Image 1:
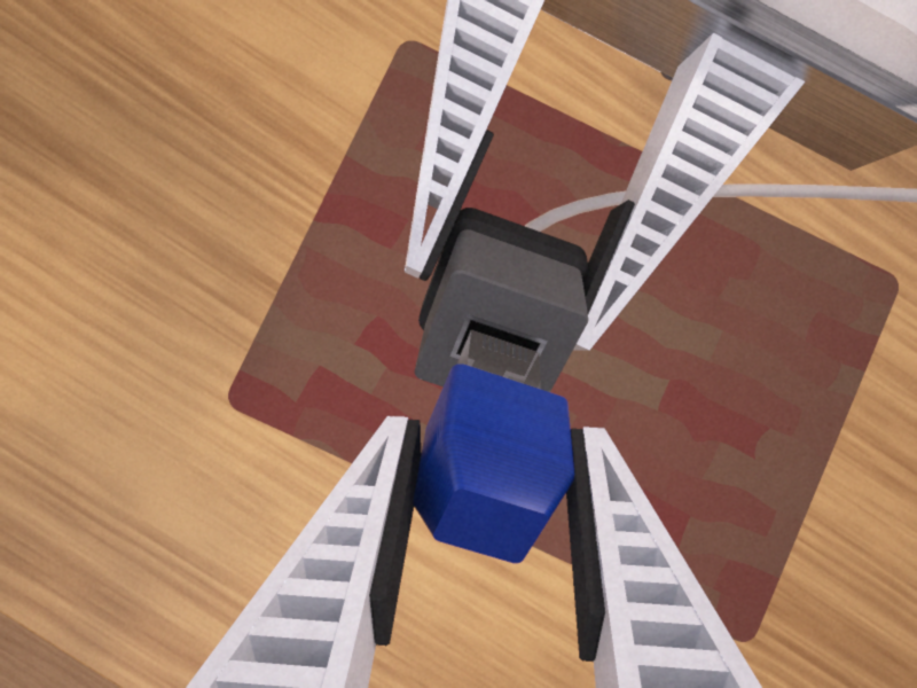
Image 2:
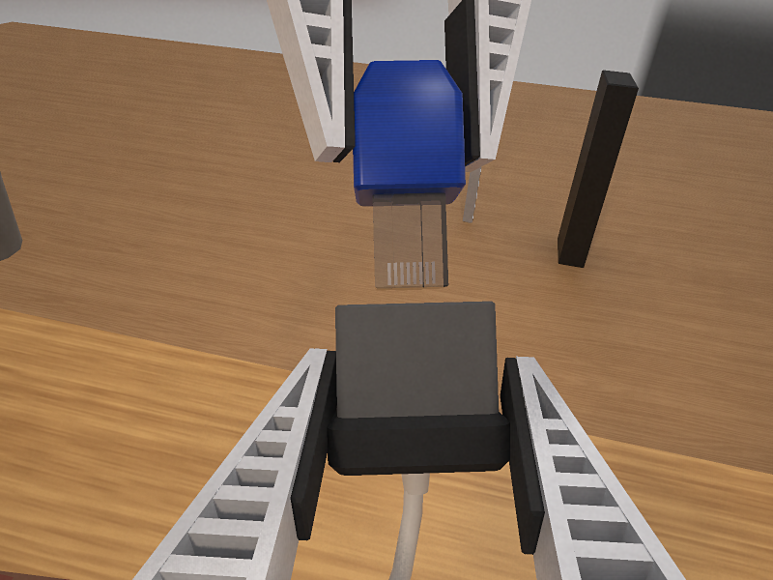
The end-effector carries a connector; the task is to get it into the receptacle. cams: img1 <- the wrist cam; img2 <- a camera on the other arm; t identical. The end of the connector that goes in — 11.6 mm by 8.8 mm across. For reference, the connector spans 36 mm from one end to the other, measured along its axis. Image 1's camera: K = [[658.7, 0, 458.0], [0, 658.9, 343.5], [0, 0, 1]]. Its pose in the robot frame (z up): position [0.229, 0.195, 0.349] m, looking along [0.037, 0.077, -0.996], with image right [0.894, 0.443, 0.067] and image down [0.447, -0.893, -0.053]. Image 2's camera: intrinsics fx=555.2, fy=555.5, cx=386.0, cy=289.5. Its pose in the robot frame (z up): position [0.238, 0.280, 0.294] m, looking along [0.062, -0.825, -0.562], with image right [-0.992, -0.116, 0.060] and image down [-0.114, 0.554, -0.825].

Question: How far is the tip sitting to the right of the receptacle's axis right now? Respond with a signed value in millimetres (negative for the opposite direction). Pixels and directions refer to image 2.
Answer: 0.0
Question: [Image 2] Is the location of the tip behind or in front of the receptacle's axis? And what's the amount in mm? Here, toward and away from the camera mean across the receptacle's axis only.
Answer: 0.2 mm in front
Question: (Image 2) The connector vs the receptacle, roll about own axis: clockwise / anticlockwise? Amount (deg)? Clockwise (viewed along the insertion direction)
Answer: 0°
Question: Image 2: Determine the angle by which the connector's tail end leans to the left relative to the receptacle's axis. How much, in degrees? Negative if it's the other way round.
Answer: 0
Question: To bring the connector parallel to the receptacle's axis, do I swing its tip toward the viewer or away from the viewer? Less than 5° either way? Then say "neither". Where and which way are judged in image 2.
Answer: neither
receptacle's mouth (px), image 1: (498, 348)
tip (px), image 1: (498, 356)
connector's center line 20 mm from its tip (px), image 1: (494, 438)
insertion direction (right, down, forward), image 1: [0.08, -0.55, 0.83]
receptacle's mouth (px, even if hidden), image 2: (411, 304)
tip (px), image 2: (410, 288)
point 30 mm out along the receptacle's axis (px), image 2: (406, 123)
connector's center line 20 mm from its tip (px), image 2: (406, 167)
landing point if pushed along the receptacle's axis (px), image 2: (411, 304)
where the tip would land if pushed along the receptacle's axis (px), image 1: (498, 347)
